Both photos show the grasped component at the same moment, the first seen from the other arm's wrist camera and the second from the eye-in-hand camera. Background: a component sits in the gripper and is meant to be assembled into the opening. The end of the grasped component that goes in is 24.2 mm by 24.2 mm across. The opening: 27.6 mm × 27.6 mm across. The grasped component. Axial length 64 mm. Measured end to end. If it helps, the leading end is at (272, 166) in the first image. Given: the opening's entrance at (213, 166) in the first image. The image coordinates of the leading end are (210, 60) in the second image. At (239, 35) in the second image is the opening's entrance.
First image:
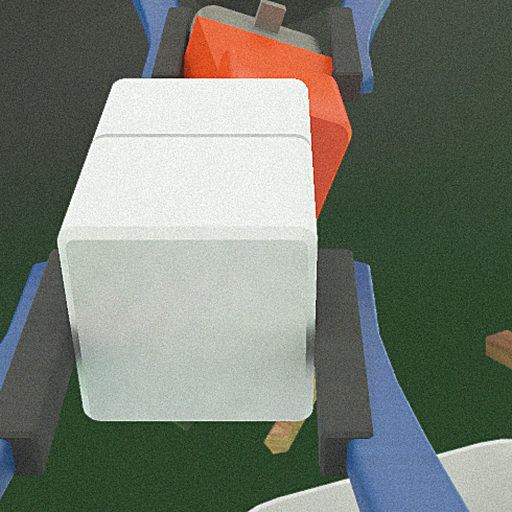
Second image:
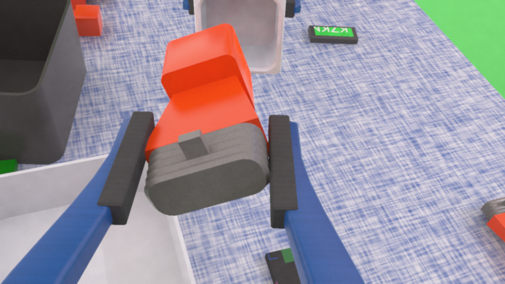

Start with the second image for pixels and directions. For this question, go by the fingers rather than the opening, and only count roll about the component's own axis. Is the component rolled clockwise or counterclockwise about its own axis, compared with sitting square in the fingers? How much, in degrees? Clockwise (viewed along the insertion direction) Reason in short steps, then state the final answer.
Across its leading end, its midline runs from (179, 70) to (240, 50)
Square in the fingers, that would run from (177, 60) to (242, 60)
So it's rolled about 19° counterclockwise
Final answer: 19° counterclockwise

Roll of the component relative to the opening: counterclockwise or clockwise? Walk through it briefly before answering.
Across its leading end, its midline runs from (179, 70) to (240, 50)
Matched to the opening, that would run from (177, 60) to (242, 60)
So it's rolled about 19° counterclockwise
Final answer: Counterclockwise

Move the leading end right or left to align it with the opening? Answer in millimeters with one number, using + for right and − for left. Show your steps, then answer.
Leading end at (210, 60), opening at (239, 35)
Gap along the axis ≈ 10.1 mm
Pushed straight in, it lands at (212, 47)
Its miss has a component of 25.5 px left
Scale that way ≈ 2.75 px/mm
Offset = 25.5 / 2.75 = 9.3 mm
Final answer: 9.3

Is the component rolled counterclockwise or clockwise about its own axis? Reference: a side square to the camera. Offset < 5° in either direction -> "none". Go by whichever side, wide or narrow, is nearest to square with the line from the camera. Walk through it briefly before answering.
Across its leading end, its midline runs from (179, 70) to (240, 50)
Square to the camera, that would run from (177, 59) to (242, 61)
So it's rolled about 22° counterclockwise
Final answer: Counterclockwise

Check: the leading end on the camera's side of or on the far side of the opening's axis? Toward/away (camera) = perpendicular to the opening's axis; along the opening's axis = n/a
Far side

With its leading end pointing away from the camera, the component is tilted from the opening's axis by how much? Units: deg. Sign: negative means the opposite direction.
-1

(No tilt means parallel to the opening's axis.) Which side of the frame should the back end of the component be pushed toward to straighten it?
Left

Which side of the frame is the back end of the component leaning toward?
Right
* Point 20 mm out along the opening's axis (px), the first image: (219, 116)
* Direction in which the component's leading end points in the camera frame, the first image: [0.07, 0.55, -0.83]
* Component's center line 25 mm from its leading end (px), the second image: (209, 100)
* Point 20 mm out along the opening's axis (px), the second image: (237, 61)
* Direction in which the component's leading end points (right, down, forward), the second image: [-0.06, -0.63, 0.78]
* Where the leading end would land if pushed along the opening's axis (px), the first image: (271, 193)
